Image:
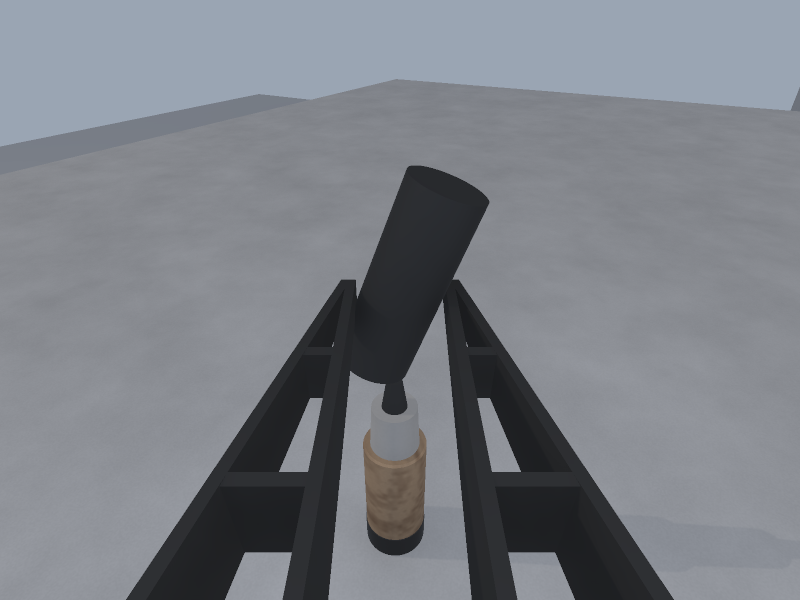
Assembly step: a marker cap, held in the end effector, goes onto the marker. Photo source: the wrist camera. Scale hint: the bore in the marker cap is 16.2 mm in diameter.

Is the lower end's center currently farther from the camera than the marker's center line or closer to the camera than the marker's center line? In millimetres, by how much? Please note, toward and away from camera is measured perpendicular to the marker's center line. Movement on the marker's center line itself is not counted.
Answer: 8 mm closer

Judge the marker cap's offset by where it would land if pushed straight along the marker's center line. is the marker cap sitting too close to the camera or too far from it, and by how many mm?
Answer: too close to the camera, 8 mm

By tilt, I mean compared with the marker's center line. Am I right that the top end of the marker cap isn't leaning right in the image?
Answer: No

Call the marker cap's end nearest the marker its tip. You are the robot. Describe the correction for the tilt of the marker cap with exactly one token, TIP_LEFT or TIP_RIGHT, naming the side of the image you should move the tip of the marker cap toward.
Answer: TIP_RIGHT

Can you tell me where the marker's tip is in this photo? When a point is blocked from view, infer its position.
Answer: [394, 380]

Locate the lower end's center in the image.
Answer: [373, 359]

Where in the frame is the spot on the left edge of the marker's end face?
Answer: [386, 380]

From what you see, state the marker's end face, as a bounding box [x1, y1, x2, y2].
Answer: [386, 374, 402, 385]

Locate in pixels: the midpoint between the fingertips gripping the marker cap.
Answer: [400, 289]

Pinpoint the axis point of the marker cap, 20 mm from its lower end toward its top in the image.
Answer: [400, 295]

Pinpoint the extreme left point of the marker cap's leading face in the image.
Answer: [338, 349]

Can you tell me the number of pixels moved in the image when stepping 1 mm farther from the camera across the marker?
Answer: 2.3

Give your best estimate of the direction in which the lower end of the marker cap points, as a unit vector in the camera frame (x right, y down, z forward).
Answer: [-0.35, 0.81, 0.48]

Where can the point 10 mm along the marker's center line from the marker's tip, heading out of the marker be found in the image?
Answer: [394, 352]

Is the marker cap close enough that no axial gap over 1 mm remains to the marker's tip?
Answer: no

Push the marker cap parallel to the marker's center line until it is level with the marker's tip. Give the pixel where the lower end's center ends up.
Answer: [374, 400]
